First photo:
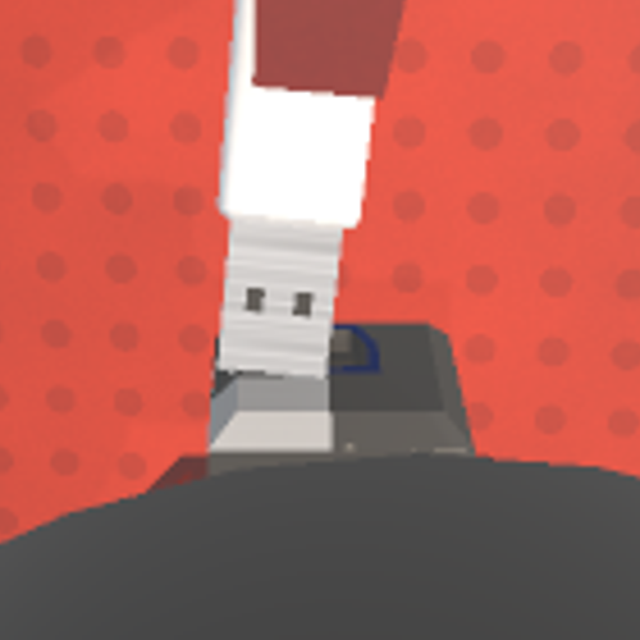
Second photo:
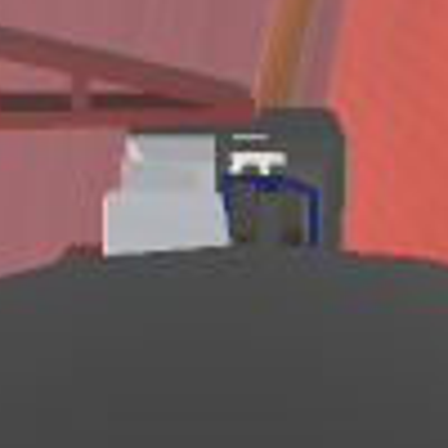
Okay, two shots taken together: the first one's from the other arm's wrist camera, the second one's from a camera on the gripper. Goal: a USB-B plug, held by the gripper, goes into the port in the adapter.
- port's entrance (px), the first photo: (314, 348)
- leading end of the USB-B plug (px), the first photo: (271, 357)
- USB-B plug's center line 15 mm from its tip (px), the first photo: (291, 164)
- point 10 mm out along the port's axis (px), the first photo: (315, 232)
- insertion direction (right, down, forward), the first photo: [0.00, 0.89, 0.45]
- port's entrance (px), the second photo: (269, 224)
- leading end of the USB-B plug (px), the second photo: (158, 197)
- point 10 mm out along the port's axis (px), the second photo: (273, 249)
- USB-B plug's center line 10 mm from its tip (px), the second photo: (161, 233)
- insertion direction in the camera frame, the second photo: [0.01, -0.24, 0.97]
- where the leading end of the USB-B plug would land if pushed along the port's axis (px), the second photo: (159, 188)
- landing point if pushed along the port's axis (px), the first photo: (271, 405)
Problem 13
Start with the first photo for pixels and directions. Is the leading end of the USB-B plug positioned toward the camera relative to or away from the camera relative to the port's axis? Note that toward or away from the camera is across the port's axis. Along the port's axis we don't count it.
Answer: toward
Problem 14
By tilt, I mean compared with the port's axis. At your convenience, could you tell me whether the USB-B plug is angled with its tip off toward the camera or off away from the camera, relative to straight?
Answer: Toward
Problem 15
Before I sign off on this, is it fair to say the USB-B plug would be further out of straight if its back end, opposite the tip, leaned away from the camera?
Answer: Yes
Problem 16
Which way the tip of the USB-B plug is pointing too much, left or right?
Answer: It points too much to the left.
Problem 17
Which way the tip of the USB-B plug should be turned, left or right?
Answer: It should be turned to the right.
